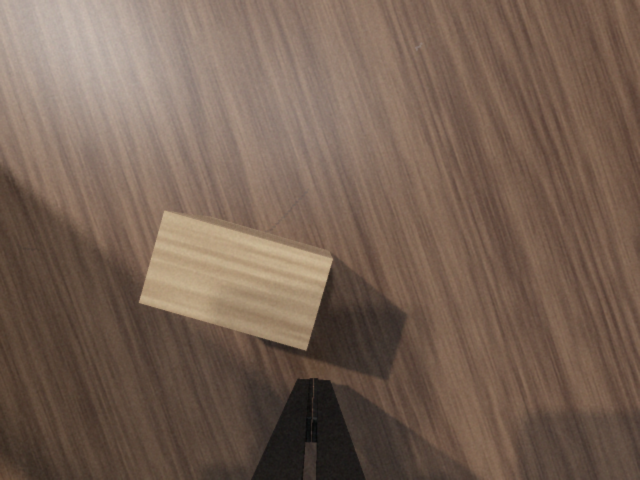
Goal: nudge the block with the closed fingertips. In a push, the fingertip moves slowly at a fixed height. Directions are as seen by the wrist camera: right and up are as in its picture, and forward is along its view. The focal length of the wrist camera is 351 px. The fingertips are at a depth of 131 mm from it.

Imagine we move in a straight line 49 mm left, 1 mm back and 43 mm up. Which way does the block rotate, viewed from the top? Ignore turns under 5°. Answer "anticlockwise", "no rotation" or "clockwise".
clockwise

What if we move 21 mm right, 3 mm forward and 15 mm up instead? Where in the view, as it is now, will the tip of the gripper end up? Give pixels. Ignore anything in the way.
(368, 343)
